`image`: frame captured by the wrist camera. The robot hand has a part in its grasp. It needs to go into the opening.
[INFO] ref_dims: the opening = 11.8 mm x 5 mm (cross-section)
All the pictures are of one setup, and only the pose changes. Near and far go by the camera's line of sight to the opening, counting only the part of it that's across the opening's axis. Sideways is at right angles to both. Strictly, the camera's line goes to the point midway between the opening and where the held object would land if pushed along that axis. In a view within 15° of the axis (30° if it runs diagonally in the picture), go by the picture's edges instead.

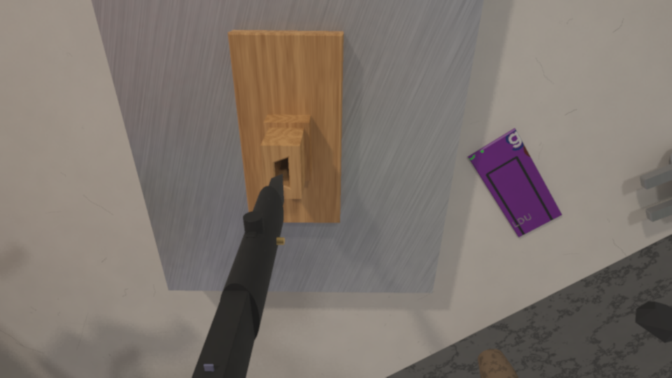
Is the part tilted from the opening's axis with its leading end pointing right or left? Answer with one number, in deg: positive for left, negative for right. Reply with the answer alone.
0
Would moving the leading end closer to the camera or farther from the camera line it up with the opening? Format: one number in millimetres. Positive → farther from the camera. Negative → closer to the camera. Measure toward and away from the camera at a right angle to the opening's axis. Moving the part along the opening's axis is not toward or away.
0.0
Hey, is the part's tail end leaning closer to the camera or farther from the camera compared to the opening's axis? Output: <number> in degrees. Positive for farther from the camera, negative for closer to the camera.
0
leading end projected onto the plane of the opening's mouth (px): (281, 173)
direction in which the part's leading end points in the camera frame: [0.00, -0.48, 0.88]

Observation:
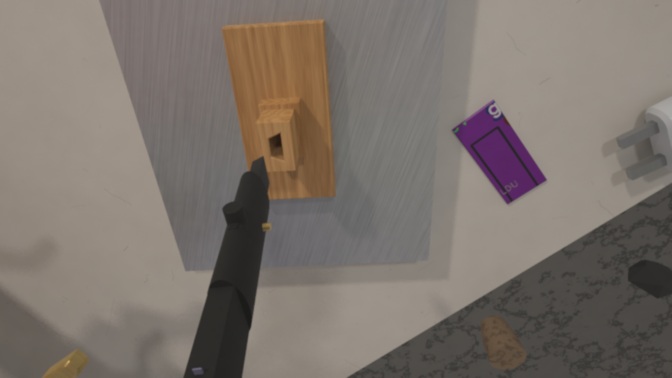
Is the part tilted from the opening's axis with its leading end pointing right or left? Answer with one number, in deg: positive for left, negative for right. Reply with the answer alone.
5
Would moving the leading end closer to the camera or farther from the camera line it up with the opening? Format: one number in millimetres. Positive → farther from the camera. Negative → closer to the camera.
4.9
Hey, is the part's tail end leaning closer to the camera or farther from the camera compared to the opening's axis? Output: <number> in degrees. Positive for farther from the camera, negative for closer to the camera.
3
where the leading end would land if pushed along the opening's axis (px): (274, 135)
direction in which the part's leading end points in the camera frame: [-0.06, -0.55, 0.83]

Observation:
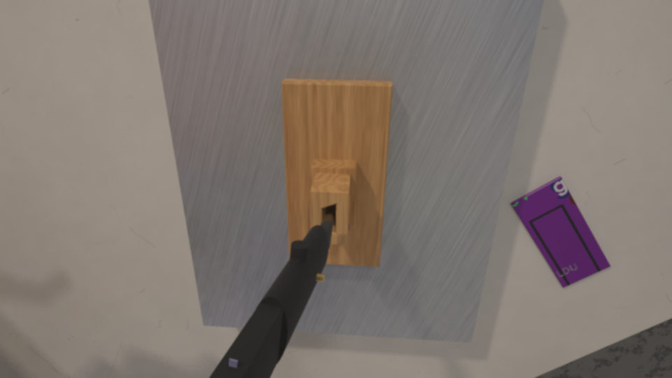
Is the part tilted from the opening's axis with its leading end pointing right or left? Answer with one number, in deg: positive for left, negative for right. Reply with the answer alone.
-8
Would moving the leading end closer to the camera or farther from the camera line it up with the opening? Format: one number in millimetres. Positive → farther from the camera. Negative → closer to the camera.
-1.6
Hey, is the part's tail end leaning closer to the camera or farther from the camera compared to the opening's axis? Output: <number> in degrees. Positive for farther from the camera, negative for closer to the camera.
-7
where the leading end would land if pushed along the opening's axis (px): (328, 223)
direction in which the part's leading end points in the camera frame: [0.19, -0.27, 0.94]

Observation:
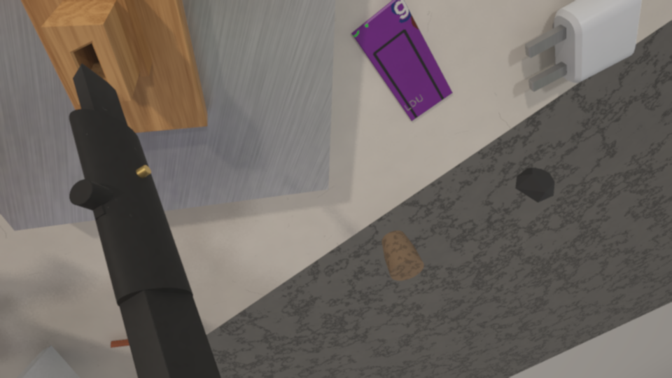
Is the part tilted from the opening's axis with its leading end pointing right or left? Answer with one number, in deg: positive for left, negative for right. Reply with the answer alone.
23
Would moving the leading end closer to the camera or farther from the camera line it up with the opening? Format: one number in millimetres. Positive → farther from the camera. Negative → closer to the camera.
4.5
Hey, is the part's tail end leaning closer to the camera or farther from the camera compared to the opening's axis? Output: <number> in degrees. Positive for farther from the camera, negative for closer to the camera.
4
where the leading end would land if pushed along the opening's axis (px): (100, 55)
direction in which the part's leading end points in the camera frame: [-0.46, -0.80, 0.39]

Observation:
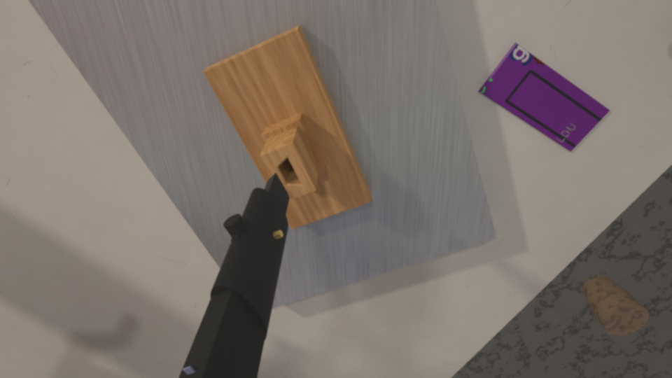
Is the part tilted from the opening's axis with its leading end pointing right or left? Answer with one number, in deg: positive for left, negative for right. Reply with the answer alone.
0
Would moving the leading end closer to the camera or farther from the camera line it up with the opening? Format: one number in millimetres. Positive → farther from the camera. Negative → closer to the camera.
2.9
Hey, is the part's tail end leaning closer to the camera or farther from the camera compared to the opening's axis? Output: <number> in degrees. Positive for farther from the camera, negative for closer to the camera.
0
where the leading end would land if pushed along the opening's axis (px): (283, 165)
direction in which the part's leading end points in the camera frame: [0.00, -0.48, 0.88]

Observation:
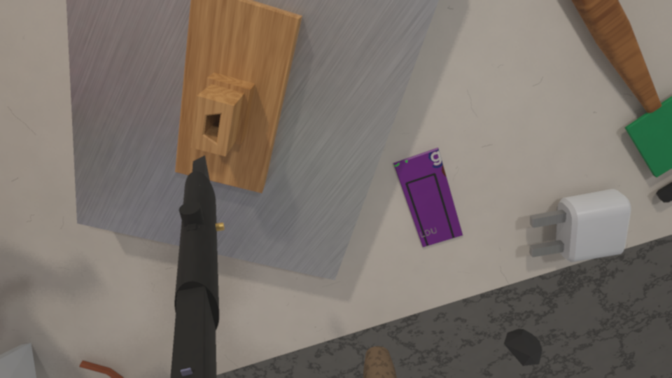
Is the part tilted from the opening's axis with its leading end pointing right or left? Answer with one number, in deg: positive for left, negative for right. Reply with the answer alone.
16
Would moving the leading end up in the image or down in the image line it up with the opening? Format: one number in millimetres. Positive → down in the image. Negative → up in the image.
-3.6
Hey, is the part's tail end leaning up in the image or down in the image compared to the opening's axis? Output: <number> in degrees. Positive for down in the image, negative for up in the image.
6
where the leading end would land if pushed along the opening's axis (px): (224, 136)
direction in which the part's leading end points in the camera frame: [-0.27, -0.55, 0.79]

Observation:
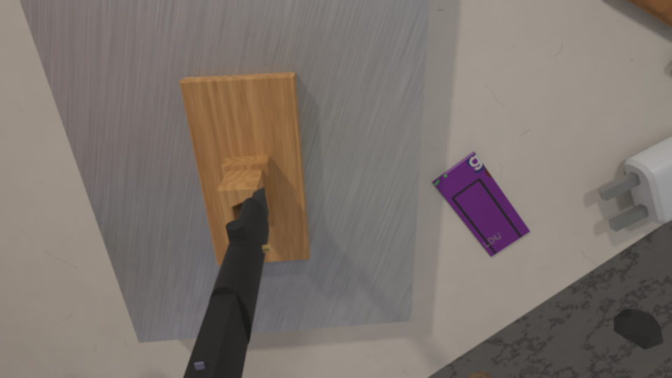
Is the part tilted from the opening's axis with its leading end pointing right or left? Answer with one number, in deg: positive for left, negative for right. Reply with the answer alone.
0
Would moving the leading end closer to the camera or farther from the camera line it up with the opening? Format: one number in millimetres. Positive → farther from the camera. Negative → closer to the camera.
9.9
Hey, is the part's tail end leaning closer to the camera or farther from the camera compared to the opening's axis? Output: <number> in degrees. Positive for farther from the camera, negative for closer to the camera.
0
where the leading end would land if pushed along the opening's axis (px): (261, 196)
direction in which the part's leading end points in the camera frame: [-0.07, -0.42, 0.91]

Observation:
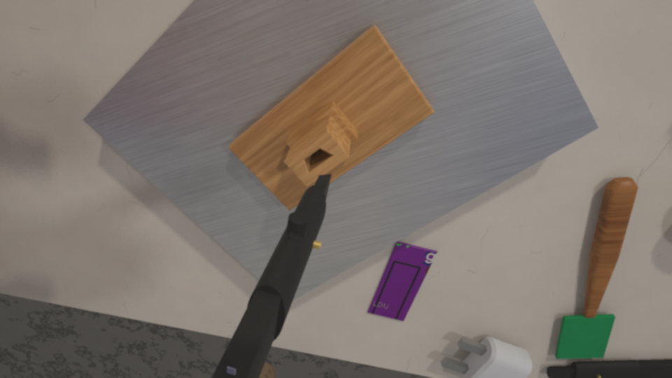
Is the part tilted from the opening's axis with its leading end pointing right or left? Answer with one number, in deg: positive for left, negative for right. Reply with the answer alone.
-6
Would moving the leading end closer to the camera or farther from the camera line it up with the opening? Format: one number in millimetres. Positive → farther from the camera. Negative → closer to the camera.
1.8
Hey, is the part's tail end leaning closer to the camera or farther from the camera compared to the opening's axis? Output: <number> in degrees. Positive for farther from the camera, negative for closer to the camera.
2
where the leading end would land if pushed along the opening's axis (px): (329, 158)
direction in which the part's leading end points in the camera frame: [0.18, -0.48, 0.86]
